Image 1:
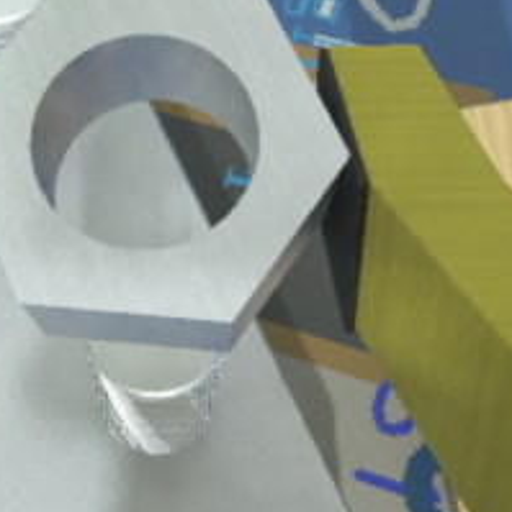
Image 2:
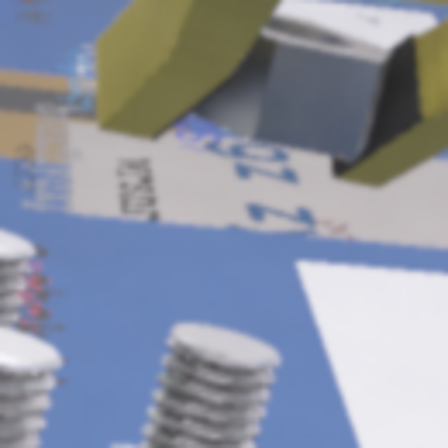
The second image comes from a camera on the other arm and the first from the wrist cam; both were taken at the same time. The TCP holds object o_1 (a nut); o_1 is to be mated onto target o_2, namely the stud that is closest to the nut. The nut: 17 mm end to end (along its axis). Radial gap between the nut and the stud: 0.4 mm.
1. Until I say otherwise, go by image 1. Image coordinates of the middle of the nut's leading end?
[154, 192]

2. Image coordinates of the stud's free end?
[155, 324]

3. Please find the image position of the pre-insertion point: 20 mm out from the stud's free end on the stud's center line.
[155, 283]

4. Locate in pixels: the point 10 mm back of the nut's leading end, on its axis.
[148, 163]

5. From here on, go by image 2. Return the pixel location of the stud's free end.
[226, 341]

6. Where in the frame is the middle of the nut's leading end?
[269, 126]

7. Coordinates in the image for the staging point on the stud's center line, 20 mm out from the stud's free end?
[257, 229]

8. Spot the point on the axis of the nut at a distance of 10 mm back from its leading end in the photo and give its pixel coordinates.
[284, 69]

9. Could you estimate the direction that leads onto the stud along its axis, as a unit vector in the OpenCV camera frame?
[-0.28, 0.94, 0.18]

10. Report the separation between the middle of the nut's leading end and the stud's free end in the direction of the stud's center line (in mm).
36.9

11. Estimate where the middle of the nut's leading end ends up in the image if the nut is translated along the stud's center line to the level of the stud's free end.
[213, 332]

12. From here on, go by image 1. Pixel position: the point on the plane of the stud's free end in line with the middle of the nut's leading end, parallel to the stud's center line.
[154, 288]

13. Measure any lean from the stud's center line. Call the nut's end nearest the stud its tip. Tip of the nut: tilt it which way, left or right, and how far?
3° to the left

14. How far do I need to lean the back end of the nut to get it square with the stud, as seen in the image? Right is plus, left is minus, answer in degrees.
3°

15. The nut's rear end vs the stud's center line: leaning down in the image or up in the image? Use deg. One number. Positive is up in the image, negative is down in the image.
-4

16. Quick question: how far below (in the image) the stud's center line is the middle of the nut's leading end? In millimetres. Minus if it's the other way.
-5.0

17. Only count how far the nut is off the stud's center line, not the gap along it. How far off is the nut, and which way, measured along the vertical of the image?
5.0 mm toward the top

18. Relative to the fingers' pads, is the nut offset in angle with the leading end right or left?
right

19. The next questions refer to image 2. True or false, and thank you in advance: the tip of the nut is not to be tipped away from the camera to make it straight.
True

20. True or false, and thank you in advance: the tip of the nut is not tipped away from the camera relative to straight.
False

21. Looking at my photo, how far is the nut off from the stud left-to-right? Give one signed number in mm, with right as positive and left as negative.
-2.5 mm
